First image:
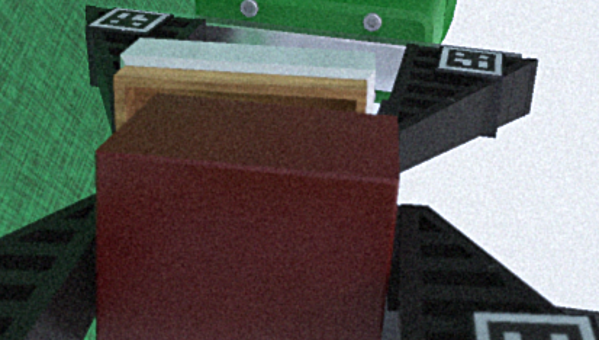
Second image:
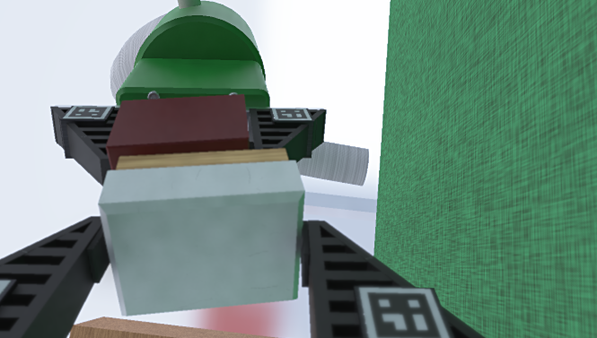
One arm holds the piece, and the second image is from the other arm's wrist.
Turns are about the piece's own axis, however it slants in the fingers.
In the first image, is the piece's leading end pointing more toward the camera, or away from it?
away
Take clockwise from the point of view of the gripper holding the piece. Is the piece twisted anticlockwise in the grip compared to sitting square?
no
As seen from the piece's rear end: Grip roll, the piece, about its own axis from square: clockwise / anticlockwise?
clockwise
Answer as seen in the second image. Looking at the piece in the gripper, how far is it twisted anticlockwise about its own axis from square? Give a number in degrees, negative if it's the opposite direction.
4
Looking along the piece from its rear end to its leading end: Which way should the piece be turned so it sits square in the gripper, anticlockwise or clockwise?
anticlockwise
